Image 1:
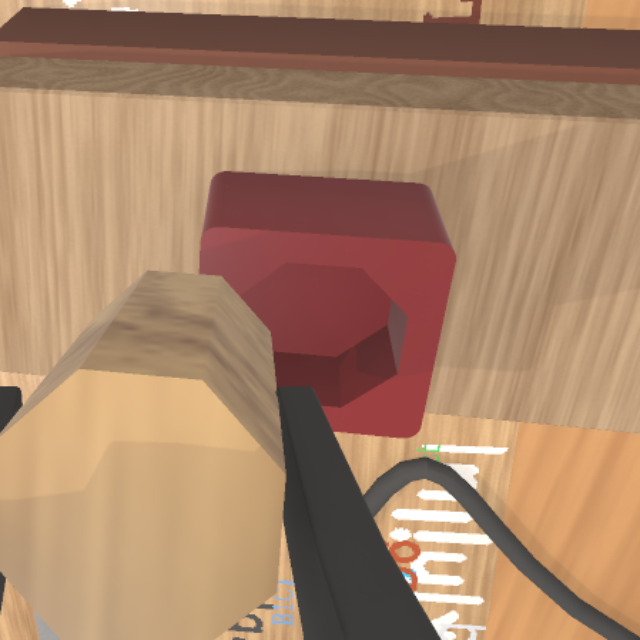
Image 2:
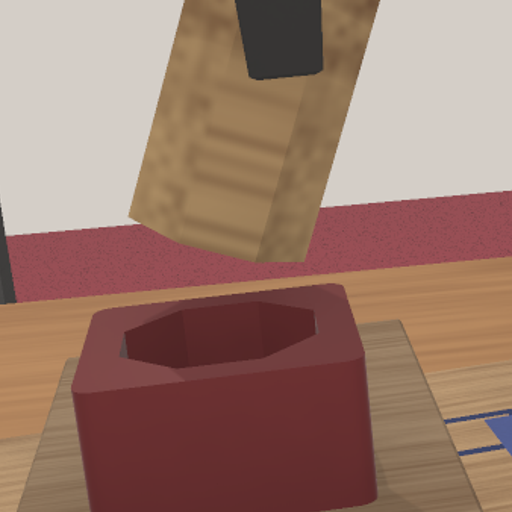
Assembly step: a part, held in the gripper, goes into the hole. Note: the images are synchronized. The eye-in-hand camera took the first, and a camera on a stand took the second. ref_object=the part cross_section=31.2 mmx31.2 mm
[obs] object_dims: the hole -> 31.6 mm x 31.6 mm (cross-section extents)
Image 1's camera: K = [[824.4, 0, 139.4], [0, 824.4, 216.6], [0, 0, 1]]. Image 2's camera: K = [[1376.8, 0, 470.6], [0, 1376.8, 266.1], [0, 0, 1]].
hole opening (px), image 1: (314, 338)
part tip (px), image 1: (179, 359)
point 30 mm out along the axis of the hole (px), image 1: (322, 453)
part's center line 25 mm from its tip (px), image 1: (165, 407)
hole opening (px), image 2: (220, 332)
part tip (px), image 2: (217, 230)
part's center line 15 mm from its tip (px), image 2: (239, 151)
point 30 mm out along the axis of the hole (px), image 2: (197, 152)
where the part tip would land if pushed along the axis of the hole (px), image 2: (224, 291)
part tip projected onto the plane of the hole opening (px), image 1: (185, 322)
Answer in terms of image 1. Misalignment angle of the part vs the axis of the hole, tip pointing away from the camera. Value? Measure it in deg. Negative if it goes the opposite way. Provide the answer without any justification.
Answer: 21
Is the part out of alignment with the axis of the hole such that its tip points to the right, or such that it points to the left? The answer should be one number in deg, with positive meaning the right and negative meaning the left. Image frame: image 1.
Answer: -1
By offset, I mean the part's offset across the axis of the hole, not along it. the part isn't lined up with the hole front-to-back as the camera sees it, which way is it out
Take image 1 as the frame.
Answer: forward, toward the camera
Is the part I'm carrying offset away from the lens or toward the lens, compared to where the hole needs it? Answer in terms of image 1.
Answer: It's offset toward the lens.
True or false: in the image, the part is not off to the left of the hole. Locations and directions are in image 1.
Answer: False
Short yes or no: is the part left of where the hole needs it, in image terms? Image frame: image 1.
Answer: Yes
